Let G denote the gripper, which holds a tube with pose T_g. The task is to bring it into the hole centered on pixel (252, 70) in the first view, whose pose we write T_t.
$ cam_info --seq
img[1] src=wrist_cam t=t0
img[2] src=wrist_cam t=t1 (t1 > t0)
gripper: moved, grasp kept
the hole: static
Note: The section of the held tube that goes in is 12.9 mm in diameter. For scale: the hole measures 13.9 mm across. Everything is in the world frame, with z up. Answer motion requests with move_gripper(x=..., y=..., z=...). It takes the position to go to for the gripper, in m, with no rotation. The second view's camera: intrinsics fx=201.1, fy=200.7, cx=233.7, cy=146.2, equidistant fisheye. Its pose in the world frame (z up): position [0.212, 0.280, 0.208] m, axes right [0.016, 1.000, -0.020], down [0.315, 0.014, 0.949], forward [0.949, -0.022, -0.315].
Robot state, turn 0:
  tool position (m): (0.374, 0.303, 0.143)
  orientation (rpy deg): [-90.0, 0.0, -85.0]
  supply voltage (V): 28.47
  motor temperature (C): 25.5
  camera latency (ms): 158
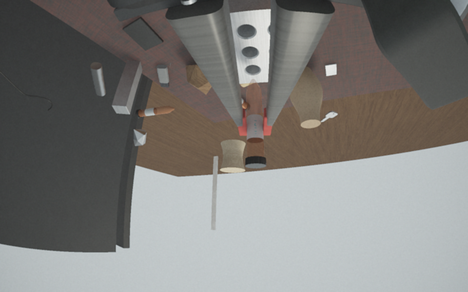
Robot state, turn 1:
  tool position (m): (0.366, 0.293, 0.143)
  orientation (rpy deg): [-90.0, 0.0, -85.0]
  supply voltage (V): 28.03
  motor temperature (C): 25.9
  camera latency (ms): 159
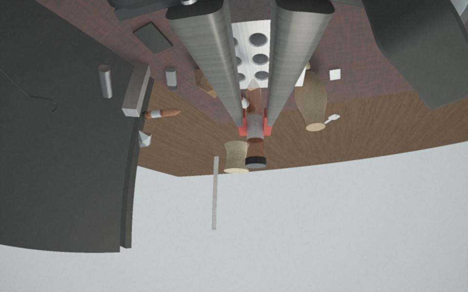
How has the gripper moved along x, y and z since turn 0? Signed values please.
(-0.008, -0.010, 0.000)
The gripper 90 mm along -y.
move_gripper(x=0.366, y=0.203, z=0.143)
